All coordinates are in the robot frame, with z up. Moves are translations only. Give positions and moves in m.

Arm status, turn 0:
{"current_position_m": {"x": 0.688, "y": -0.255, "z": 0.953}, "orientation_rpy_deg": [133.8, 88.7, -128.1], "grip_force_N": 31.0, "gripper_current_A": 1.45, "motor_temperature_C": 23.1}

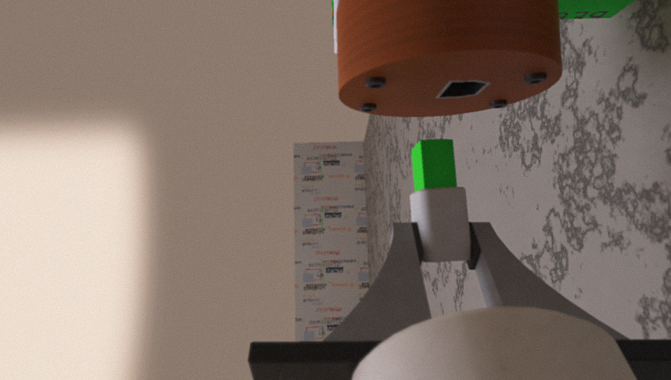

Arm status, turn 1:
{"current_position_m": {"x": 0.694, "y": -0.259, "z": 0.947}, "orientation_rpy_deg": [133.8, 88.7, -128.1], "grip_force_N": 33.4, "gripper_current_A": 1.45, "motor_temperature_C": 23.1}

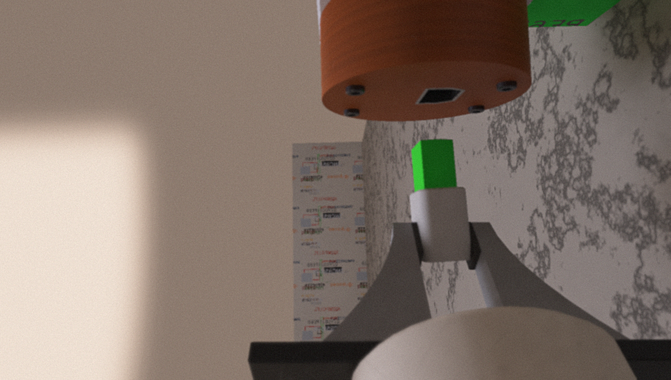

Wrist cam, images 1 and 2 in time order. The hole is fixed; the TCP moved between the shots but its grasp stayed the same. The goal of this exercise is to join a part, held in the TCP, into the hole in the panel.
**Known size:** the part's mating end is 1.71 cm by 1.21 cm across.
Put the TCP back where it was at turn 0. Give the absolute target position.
{"x": 0.688, "y": -0.255, "z": 0.953}
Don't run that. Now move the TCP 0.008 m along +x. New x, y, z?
{"x": 0.702, "y": -0.259, "z": 0.947}
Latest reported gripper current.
1.45 A
